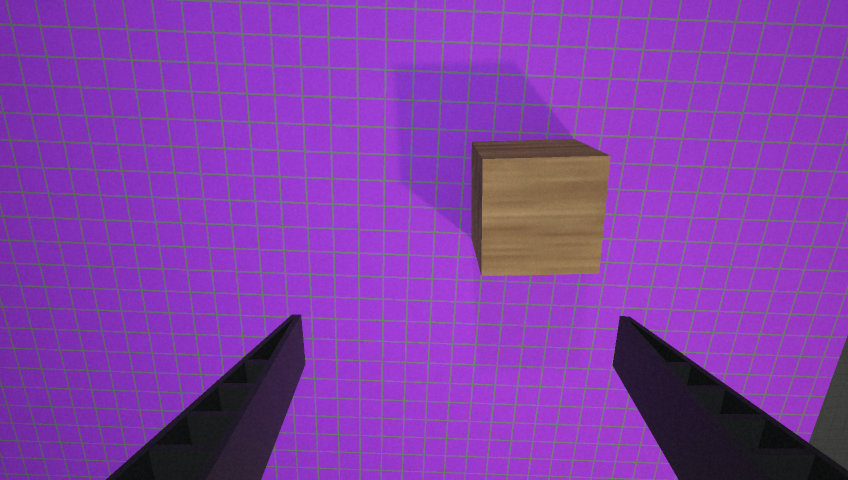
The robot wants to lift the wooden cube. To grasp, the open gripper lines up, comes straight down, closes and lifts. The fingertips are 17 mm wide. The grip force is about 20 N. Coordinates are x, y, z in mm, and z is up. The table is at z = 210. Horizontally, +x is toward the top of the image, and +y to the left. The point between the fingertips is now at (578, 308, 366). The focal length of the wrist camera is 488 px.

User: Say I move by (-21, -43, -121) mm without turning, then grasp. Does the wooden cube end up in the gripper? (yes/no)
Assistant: yes

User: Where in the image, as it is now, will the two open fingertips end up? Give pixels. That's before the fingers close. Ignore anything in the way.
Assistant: (436, 260) and (609, 261)

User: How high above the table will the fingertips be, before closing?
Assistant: 36 mm

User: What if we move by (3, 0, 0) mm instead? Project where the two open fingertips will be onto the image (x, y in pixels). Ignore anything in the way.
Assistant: (302, 329) and (617, 331)

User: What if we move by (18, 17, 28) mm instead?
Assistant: (197, 334) and (598, 336)
